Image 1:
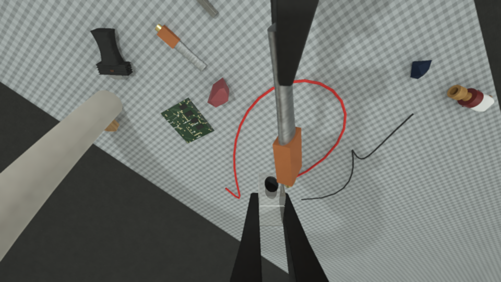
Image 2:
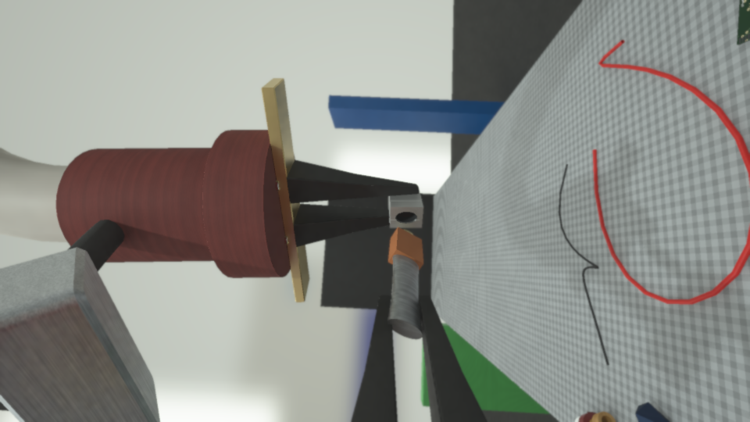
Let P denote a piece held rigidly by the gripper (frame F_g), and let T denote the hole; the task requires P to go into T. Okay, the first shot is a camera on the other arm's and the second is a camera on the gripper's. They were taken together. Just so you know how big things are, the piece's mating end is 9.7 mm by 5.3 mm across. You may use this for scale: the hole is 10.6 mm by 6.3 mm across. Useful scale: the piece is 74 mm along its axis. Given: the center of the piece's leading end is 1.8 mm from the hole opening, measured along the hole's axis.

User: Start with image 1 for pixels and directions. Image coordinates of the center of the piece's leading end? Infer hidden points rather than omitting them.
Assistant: [290, 181]
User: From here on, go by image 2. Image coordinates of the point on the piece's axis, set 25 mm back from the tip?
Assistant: [405, 257]
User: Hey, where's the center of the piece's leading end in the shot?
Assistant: [406, 234]
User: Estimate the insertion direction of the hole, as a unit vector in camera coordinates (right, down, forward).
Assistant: [0.00, -0.51, 0.86]
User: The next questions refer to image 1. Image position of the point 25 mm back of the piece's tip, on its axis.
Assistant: [287, 144]
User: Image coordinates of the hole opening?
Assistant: [271, 183]
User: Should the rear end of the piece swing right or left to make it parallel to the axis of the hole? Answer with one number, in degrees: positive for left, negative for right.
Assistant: -8
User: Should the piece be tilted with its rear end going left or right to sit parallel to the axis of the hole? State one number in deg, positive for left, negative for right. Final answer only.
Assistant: -8
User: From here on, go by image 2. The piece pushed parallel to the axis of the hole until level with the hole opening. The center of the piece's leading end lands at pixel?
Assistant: [405, 232]
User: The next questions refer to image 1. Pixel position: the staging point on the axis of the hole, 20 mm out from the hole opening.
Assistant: [273, 152]
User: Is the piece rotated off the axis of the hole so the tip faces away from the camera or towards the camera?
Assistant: away
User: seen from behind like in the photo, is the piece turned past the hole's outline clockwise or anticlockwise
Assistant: clockwise
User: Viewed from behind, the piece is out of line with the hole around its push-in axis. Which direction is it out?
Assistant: Clockwise
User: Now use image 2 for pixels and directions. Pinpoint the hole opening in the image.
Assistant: [406, 217]
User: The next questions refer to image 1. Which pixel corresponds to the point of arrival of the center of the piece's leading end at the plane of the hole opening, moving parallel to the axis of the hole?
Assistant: [290, 183]
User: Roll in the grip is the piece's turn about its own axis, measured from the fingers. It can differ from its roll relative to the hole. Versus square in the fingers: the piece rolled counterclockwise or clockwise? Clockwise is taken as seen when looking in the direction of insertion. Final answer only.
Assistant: clockwise
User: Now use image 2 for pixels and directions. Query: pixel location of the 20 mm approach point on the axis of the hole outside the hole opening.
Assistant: [409, 239]
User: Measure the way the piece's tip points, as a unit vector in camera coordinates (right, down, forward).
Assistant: [0.09, -0.37, 0.92]
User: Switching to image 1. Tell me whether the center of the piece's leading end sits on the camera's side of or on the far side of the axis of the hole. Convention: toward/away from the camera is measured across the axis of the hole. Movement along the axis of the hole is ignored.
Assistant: far side
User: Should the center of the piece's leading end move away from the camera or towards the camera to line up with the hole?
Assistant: towards
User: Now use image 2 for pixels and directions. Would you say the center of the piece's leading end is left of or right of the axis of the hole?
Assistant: left
